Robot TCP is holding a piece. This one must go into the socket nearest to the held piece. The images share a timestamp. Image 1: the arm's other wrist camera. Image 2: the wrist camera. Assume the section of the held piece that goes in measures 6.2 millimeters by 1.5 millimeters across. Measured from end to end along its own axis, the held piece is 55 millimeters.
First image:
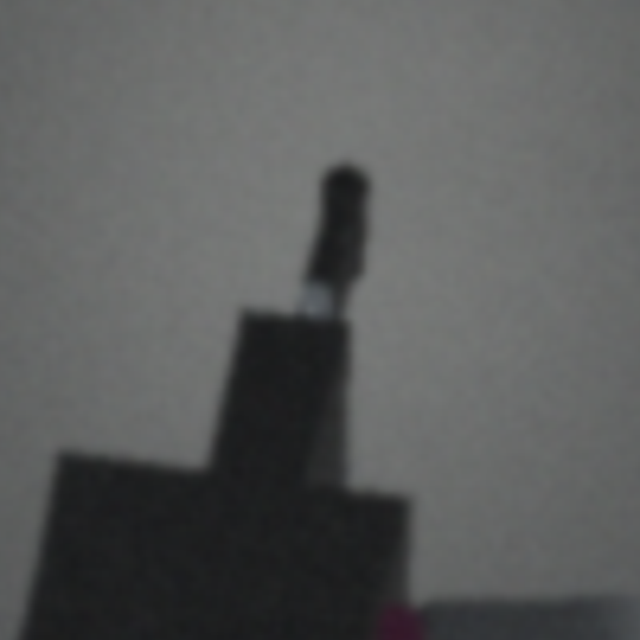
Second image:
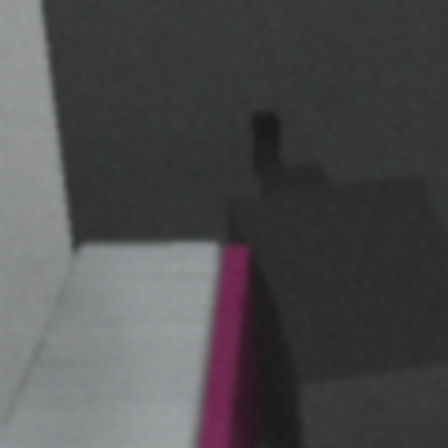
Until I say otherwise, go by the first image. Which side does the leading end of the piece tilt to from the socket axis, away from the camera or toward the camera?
toward
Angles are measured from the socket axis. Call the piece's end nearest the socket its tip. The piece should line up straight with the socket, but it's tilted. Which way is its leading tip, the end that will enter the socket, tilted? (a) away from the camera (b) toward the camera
b
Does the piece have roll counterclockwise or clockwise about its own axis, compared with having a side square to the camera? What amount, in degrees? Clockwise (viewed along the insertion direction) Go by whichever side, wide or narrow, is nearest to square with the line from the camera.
counterclockwise, 10.7°
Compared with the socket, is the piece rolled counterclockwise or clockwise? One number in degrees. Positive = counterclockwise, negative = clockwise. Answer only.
1.0
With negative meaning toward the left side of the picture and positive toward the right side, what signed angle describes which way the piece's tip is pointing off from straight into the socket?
+8.6°
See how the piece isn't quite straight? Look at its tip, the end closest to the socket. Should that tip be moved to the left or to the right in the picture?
Left
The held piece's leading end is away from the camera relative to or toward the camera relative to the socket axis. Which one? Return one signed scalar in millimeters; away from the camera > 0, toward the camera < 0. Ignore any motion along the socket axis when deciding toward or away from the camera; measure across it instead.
-1.5
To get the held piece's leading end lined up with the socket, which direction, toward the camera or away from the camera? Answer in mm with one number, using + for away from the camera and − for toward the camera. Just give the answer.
1.5
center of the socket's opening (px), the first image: (342, 226)
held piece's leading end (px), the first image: (345, 219)
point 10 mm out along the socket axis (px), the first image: (338, 340)
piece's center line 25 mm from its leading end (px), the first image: (244, 588)
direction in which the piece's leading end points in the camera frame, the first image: [0.24, -0.73, 0.64]
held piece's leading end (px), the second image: (267, 169)
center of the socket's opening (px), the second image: (266, 144)
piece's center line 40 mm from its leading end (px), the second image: (371, 380)
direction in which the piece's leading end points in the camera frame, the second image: [-0.21, -0.40, 0.89]
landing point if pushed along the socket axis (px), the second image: (266, 159)
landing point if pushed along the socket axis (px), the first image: (345, 200)
